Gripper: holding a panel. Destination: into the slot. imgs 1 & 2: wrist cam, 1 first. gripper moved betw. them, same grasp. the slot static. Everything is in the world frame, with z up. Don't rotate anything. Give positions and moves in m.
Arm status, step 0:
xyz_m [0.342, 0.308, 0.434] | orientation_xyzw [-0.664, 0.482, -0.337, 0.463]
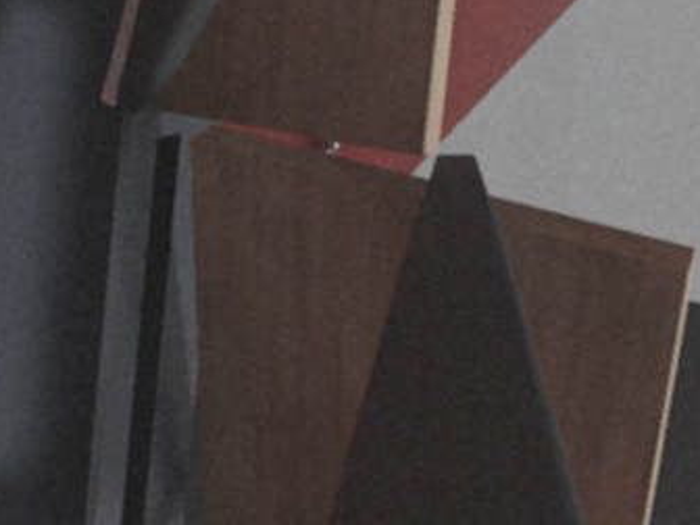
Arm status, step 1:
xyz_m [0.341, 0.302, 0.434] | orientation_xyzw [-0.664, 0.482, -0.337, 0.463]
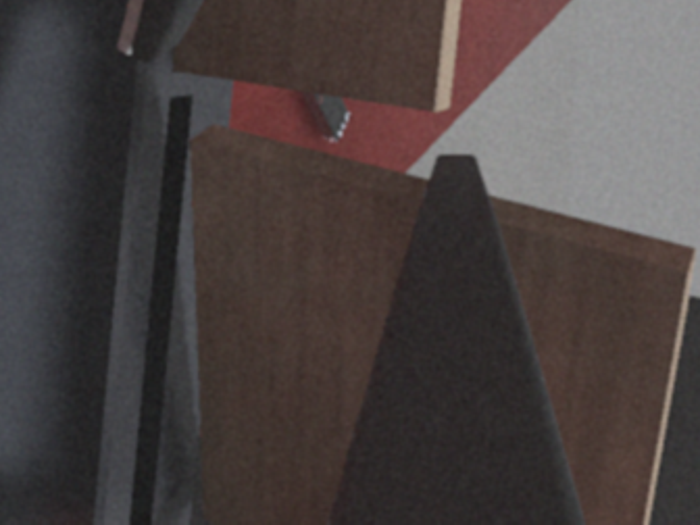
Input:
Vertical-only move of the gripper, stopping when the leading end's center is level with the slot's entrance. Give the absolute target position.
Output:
[0.341, 0.302, 0.429]
